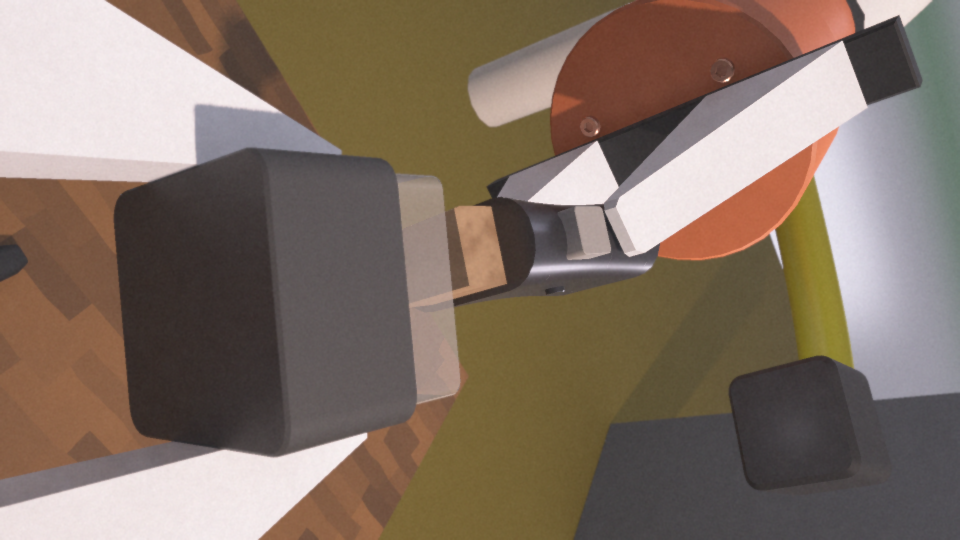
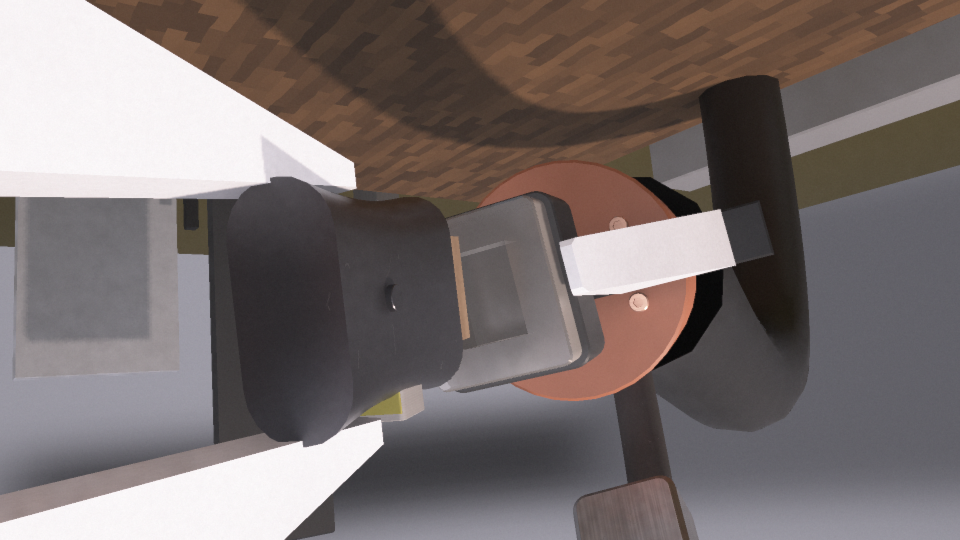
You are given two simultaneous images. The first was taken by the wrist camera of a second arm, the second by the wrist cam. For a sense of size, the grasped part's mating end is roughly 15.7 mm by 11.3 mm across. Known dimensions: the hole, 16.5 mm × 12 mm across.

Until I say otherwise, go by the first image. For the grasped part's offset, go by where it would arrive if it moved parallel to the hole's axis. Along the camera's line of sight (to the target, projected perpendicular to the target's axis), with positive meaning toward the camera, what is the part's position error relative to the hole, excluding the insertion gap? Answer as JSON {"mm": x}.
{"mm": -2}
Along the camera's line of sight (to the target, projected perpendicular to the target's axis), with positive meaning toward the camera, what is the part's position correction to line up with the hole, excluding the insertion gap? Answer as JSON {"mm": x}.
{"mm": 2}
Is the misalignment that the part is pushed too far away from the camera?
Yes
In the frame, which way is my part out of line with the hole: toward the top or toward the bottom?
top
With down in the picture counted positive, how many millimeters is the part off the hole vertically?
-4 mm
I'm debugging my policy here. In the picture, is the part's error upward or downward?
Upward
